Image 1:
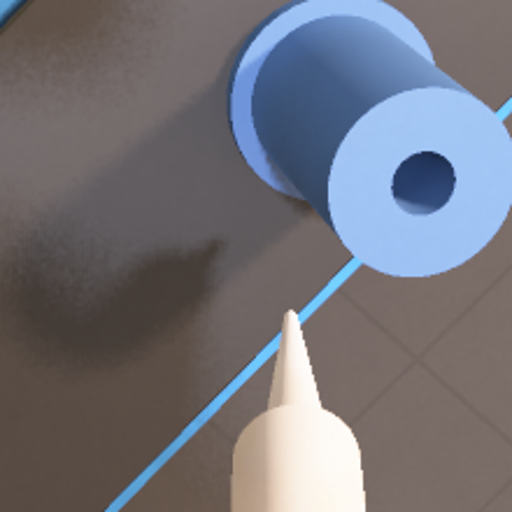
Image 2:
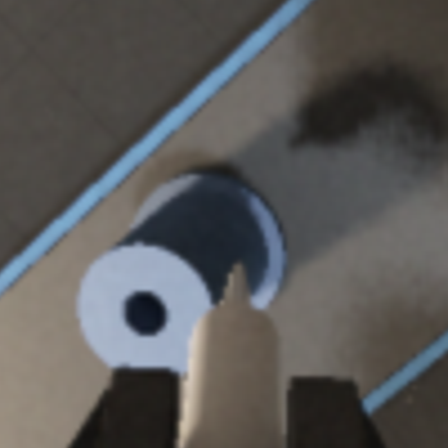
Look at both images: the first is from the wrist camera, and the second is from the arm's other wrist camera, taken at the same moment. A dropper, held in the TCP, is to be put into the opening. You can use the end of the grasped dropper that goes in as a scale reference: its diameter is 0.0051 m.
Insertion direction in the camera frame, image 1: [-0.29, -0.28, 0.92]

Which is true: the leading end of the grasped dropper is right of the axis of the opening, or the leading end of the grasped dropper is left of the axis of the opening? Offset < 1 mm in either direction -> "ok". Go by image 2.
Right

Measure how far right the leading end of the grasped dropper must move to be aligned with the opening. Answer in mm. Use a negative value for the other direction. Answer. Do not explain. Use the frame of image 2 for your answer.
-13.0
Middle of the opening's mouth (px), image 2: (145,313)

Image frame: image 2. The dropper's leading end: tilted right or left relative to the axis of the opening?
Left

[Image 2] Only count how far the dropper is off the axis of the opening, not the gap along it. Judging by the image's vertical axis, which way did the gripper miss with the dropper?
Up
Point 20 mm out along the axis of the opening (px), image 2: (87,371)
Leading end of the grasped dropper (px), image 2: (238,267)
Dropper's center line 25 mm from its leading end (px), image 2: (235,342)
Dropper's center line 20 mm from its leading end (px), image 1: (294,426)
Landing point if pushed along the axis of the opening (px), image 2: (251,253)
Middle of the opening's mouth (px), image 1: (423,183)
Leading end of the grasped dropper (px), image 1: (290,316)
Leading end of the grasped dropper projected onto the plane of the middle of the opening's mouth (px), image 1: (273,291)
